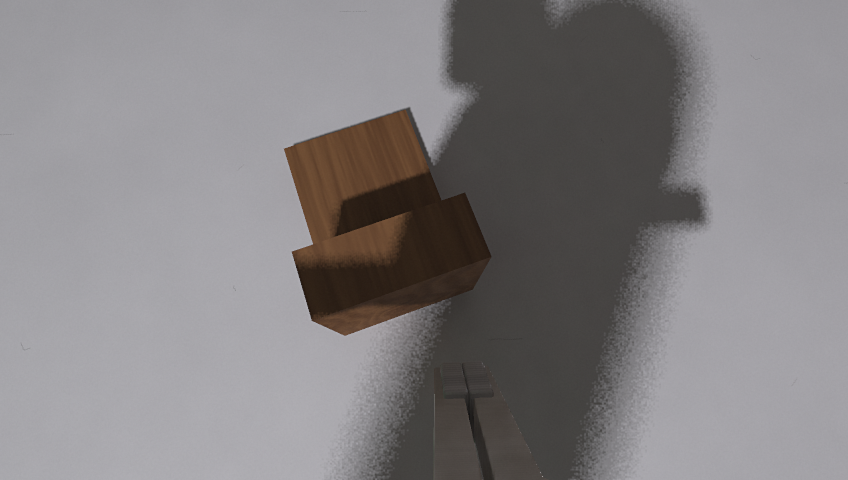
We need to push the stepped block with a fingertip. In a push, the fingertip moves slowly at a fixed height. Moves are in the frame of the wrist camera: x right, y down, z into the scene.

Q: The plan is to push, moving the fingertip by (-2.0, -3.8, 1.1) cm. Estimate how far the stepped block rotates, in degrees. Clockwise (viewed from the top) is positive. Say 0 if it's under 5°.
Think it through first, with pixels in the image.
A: The push goes from (462, 384) to (392, 245).
In the image, it goes mostly up.
The center of mass is at (386, 244). Projected to the push's height, it's at (381, 226).
The push's line passes through the center of mass.
Pushing up, through the center of mass, slides it with almost no turn.
Answer: 0

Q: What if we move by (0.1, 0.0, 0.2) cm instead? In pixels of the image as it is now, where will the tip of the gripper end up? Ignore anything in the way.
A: (466, 382)

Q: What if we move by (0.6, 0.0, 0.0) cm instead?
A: (482, 384)

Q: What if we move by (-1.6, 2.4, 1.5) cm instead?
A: (405, 447)
